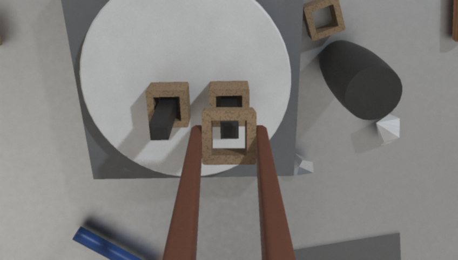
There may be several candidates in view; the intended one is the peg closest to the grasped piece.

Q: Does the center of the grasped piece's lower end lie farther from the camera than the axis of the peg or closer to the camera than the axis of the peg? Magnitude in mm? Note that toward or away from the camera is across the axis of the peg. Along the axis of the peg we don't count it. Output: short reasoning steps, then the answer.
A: Leading end at (228, 132), peg at (229, 131)
Gap along the axis ≈ 11.6 mm
Pushed straight on, it lands at (228, 121)
Its miss has a component of 10.8 px closer to the camera
Scale that way ≈ 2.1 px/mm
Offset = 10.8 / 2.1 = 5.1 mm
Final answer: closer, 5.1 mm
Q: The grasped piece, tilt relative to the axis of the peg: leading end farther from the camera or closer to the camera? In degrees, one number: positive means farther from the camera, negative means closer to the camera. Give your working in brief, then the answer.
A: If it were straight, the grasped piece would be seen about 24° from end-on
It's seen about 9° from end-on
Its back end leans 24 - 9 = 15° closer to the camera, so its leading end points farther from the camera
Final answer: 15
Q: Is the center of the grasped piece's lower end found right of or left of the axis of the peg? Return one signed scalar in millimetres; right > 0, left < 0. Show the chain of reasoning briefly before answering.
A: Leading end at (228, 132), peg at (229, 131)
Gap along the axis ≈ 11.6 mm
Pushed straight on, it lands at (228, 121)
Its miss has a component of 0.7 px left
Scale that way ≈ 2.29 px/mm
Offset = 0.7 / 2.29 = 0.3 mm
Final answer: -0.3
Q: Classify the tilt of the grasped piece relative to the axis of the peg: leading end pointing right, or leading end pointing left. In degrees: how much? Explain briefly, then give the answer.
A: Leading end at (228, 132)
10 mm back along its center line: (229, 136)
If it were straight, that would be at (228, 142)
The difference has a component of 0.2 px right
At about 2.6 px/mm, that's 0.2 / 2.6 = 0.1 mm
Its back end leans asin(0.1 / 10) = 1° that way, so its leading end points left
Final answer: left, 1 deg
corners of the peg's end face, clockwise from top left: (223, 126), (235, 126), (235, 137), (223, 137)
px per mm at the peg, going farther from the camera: 2.1
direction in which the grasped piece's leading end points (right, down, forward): [-0.01, -0.16, 0.99]
